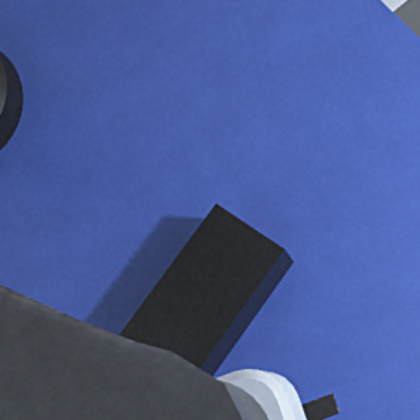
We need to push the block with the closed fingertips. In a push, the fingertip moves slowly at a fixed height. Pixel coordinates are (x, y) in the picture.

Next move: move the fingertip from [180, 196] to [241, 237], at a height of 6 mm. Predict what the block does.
It slides, and turns clockwise by about 20° (seen from above).
